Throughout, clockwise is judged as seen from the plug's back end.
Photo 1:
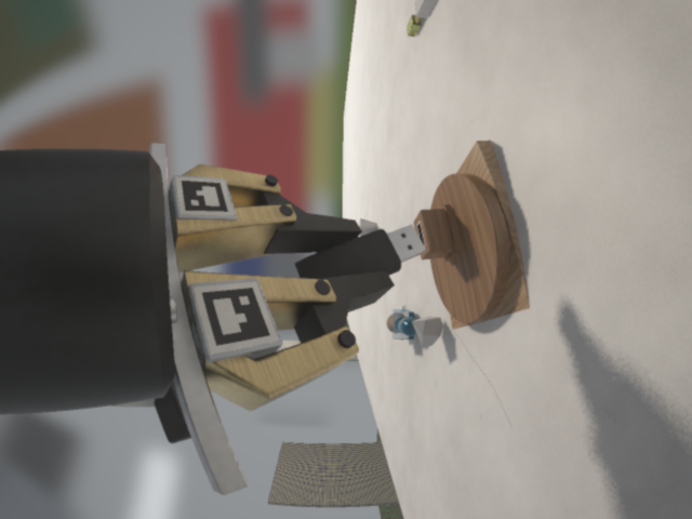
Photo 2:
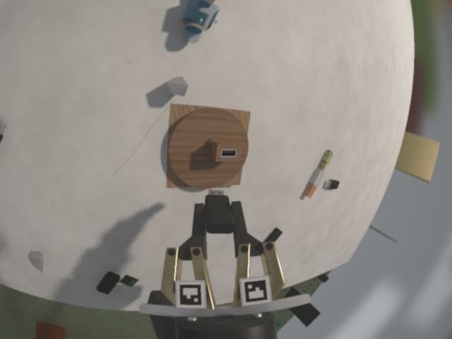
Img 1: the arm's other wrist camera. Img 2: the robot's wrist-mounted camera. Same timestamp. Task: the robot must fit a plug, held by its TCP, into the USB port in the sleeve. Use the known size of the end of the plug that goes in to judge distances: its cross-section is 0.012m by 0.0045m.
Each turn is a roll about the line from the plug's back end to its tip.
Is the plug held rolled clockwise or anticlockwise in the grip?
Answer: Clockwise

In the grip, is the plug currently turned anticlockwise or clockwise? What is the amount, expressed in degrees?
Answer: Clockwise, 7.7 degrees

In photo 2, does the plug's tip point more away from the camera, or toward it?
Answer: Away
